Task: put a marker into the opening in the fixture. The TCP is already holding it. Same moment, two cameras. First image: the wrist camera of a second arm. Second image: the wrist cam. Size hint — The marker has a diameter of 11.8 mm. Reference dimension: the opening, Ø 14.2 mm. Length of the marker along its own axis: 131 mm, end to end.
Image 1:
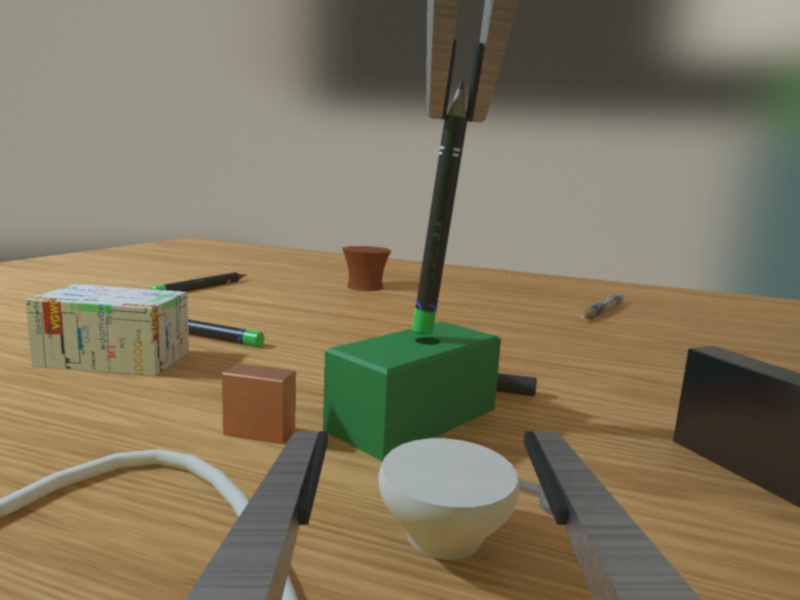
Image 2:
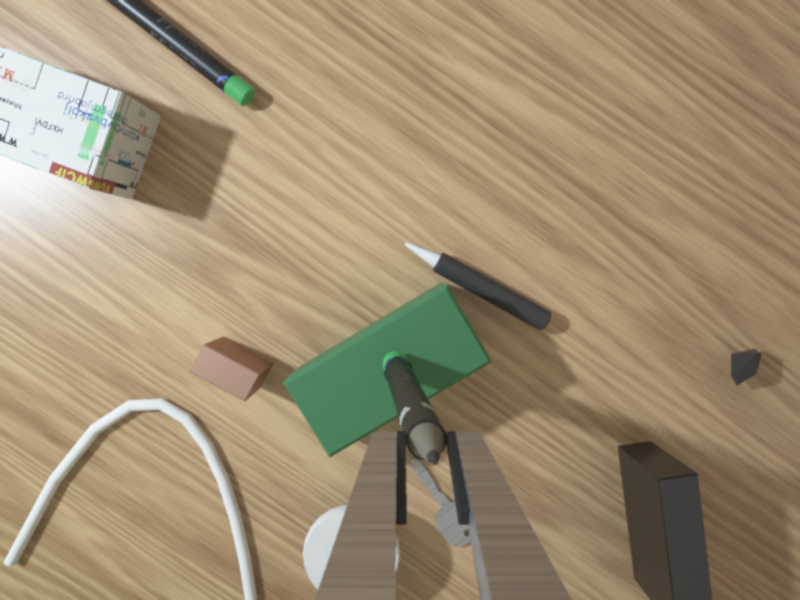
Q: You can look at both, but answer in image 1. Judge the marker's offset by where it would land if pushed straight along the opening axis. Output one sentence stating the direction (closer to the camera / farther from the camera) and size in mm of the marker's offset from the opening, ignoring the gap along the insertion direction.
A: The marker is 4.2 mm farther from the camera.
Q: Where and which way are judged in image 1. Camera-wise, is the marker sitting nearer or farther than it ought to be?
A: farther
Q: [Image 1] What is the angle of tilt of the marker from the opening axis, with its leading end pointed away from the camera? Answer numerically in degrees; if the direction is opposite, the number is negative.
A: 0
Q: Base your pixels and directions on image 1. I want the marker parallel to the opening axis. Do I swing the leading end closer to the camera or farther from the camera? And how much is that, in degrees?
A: 0 degrees
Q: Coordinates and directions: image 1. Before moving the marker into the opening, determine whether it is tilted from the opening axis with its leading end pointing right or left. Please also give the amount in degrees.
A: Left, 5 degrees
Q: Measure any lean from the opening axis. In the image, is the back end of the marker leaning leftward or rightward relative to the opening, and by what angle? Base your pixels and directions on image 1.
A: Rightward, 5°
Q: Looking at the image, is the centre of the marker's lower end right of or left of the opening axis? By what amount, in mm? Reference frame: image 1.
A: Left, 3.3 mm
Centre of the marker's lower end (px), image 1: [422, 331]
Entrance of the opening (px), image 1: [427, 340]
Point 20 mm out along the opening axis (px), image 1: [430, 304]
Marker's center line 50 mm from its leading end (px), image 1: [436, 241]
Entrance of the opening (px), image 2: [398, 372]
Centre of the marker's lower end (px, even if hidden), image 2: [394, 363]
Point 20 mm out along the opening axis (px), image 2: [398, 380]
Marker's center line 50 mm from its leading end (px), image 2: [405, 387]
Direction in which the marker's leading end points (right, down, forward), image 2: [-0.09, -0.08, 0.99]
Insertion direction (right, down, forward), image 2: [0.00, -0.06, 1.00]
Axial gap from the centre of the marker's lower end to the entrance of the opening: 3.7 mm
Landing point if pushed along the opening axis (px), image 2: [395, 361]
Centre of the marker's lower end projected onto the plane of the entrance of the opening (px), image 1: [421, 338]
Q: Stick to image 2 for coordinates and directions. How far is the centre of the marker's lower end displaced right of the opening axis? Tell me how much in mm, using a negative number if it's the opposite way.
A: -1.7
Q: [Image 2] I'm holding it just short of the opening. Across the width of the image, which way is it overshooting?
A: To the left.
